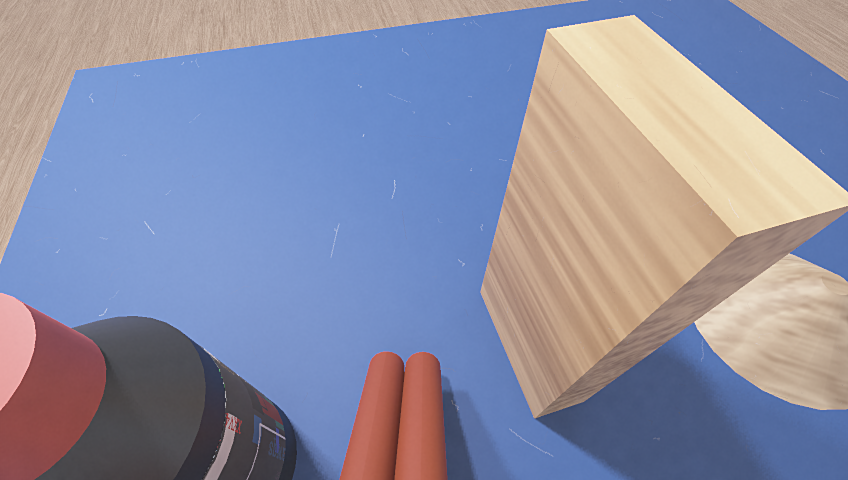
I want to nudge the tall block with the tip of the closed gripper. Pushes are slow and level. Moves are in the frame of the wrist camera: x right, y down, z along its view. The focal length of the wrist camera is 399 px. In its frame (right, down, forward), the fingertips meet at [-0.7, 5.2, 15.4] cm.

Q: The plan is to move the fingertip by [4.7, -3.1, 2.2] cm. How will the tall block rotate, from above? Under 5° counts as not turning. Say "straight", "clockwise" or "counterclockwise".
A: clockwise
